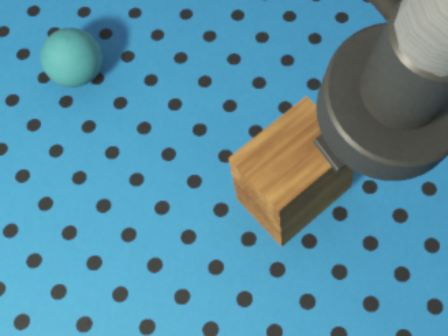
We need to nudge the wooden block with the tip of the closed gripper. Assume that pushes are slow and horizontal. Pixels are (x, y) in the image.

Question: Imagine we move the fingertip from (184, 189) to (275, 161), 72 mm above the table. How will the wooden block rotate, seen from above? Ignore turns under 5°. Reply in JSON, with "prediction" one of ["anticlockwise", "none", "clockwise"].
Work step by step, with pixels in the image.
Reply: In the image, it goes mostly right.
The center of mass is at (293, 173). Projected to the push's height, it's at (293, 155).
The push's line passes through the center of mass.
Pushing right, through the center of mass, slides it with almost no turn.
Answer: {"prediction": "none"}
